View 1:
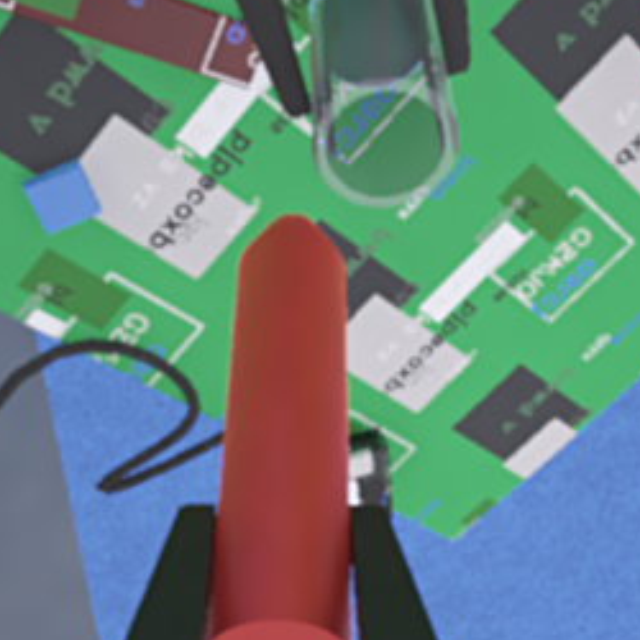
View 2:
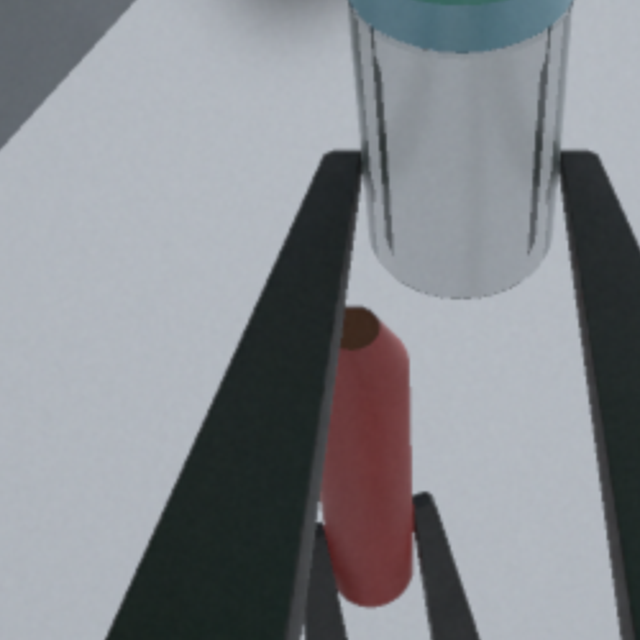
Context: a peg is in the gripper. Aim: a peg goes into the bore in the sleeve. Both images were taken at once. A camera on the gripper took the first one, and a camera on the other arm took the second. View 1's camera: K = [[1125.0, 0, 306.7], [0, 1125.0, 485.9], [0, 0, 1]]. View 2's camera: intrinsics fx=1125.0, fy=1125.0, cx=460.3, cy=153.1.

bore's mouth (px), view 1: [385, 146]
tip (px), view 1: [293, 234]
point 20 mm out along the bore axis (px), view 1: [392, 216]
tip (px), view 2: [352, 327]
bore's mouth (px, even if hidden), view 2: [460, 226]
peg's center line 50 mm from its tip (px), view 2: [366, 493]
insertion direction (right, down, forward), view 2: [0.00, -0.69, -0.72]
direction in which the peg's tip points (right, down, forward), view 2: [0.02, -0.70, -0.71]
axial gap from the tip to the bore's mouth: 20.8 mm
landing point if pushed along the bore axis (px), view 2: [342, 236]
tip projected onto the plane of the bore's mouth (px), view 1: [292, 161]

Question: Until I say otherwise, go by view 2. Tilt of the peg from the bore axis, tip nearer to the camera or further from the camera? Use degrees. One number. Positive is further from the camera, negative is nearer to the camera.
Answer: 0

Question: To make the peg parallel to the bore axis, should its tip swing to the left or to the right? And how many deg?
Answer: left, 1°

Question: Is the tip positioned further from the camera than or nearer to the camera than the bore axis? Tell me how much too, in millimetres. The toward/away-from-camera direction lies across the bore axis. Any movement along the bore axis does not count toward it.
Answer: nearer, 0.4 mm

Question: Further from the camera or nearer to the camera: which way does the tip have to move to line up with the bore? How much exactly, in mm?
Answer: further, 0.4 mm

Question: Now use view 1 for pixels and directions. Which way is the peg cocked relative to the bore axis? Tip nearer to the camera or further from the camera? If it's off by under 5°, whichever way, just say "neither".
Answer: neither

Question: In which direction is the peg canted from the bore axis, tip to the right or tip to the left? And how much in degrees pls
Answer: right, 1°
